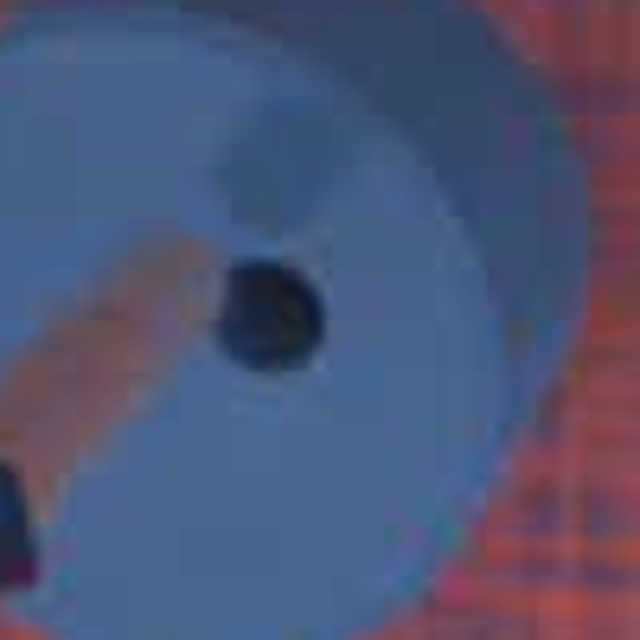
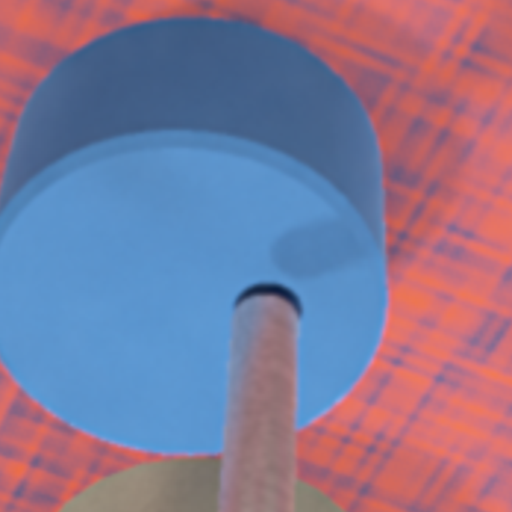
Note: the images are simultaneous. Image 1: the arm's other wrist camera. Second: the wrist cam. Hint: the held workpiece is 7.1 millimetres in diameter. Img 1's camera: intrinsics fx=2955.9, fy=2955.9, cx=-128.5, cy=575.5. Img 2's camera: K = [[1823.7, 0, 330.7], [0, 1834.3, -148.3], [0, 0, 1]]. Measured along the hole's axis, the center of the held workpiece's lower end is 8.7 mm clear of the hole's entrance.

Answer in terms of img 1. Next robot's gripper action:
Move the held workpiece 3 mm to the right and 5 mm toward the bottom of the picture. Then guide it straight in.
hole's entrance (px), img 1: (265, 316)
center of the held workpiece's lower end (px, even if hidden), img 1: (172, 277)
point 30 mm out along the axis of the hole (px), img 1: (93, 522)
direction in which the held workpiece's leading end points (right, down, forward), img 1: [0.42, -0.44, 0.80]
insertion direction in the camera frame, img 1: [0.42, -0.44, 0.80]
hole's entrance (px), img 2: (268, 309)
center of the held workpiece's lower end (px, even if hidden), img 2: (265, 317)
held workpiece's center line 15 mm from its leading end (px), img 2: (260, 419)
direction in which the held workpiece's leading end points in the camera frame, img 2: [0.00, -0.44, 0.90]
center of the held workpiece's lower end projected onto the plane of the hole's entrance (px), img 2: (267, 264)
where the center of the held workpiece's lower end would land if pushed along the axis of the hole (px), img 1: (220, 226)
